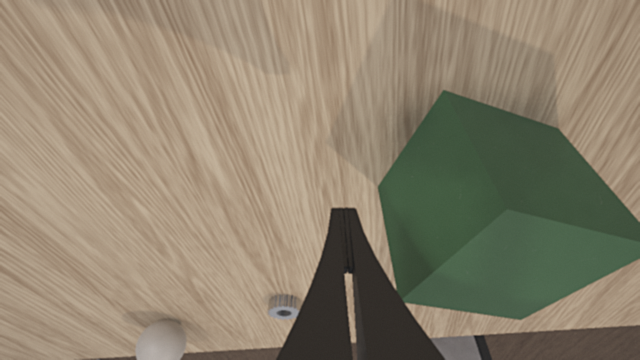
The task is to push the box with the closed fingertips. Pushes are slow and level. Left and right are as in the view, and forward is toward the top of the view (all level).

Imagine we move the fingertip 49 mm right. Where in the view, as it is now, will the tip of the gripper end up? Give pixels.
(477, 209)

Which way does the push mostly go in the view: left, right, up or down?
right

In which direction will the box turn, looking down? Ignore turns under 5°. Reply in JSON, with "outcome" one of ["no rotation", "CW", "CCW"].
{"outcome": "CW"}

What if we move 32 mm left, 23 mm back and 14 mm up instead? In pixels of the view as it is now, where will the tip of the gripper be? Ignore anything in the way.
(259, 277)

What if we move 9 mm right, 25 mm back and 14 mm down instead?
(358, 221)

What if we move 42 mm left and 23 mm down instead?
(237, 168)
